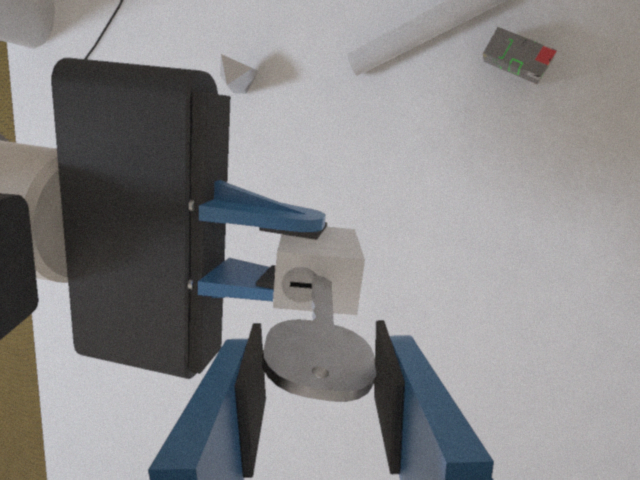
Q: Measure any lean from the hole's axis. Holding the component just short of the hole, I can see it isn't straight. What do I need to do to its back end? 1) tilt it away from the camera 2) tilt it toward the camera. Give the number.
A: 2
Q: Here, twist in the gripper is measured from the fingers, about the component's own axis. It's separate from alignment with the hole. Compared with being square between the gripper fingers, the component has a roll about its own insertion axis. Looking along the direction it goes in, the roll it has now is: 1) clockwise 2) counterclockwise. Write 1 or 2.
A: 1
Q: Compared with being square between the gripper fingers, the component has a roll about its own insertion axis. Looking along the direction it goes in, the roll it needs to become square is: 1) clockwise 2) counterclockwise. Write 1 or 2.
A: 2
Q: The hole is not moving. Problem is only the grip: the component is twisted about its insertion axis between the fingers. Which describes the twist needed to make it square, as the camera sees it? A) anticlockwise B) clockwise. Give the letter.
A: A
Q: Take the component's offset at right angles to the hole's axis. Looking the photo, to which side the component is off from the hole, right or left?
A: Right
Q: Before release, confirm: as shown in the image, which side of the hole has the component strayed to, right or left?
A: Right
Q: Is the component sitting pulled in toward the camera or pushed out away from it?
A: Pulled in toward the camera, 3 mm.
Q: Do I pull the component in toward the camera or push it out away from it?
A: Push it out away from the camera, 3 mm.
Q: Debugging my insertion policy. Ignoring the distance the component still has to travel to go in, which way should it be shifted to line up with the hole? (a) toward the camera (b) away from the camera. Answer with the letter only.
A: b
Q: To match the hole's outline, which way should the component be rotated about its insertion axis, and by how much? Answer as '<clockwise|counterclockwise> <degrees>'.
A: counterclockwise 5
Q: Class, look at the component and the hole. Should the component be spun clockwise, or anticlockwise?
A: anticlockwise
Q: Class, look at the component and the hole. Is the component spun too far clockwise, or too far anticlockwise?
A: clockwise
